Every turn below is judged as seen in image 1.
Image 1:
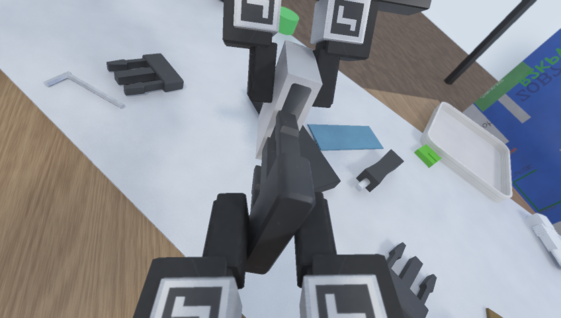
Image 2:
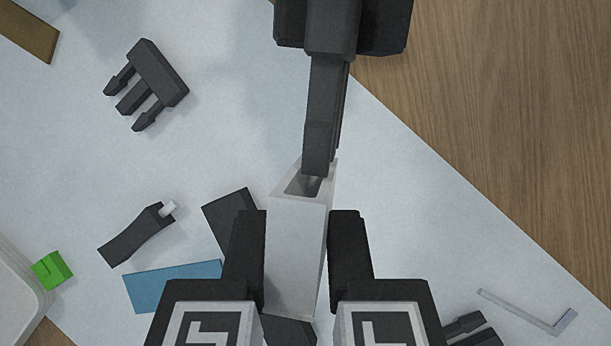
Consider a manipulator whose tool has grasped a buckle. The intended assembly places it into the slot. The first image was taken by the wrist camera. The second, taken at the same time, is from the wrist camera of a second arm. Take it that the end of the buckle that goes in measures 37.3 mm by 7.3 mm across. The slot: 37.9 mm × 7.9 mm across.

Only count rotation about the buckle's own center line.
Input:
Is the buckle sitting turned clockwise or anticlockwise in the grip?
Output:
Clockwise
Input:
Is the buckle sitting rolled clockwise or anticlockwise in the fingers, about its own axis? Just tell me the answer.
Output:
Clockwise
